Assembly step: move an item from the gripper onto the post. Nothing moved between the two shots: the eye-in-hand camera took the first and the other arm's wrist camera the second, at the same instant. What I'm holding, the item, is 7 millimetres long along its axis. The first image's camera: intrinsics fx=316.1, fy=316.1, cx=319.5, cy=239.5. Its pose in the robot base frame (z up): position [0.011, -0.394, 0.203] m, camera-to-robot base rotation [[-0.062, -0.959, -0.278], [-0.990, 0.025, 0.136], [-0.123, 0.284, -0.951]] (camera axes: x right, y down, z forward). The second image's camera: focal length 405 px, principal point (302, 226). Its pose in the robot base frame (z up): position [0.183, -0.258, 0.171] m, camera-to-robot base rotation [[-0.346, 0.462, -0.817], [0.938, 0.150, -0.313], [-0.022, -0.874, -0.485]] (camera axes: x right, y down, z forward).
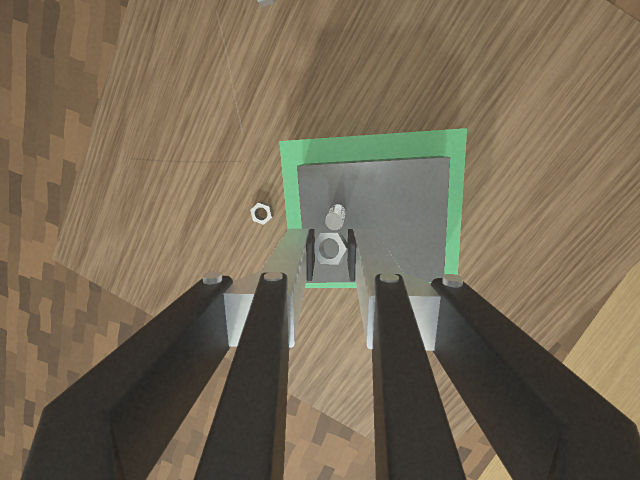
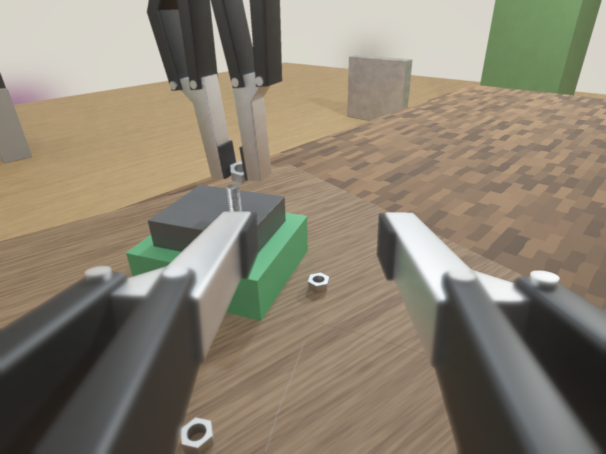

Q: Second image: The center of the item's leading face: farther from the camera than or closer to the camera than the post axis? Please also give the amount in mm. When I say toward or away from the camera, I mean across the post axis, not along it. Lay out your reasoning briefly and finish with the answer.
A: The second image: leading end at (241, 176), post at (232, 186)
The first image: leading end at (333, 247), post at (334, 221)
Let g be the gap along the axis, d the offset away from the second image's camera, and s the offset to the right in the second image
s ≈ 6.1 mm
In the second image it looks 5.4 mm out along the axis: 0.92 g + 0.39 d = 5.4
In the first image it looks 3.3 mm across the axis (right is positive): 0.79 d - 0.61 s = 3.3
Solving: g = 2.1 mm, d = 8.9 mm
Answer: 8.9 mm farther
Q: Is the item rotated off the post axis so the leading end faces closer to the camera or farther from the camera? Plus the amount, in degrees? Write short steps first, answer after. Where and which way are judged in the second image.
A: If it were straight, the item would be seen about 69° from end-on
It's seen about 51° from end-on
Its tail end leans 69 - 51 = 18° closer to the camera, so its leading end points farther from the camera
Answer: 18° farther
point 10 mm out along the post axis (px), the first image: (332, 227)
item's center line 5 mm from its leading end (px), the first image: (330, 248)
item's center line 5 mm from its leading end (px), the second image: (241, 170)
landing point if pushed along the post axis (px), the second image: (241, 179)
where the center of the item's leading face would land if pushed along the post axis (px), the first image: (333, 245)
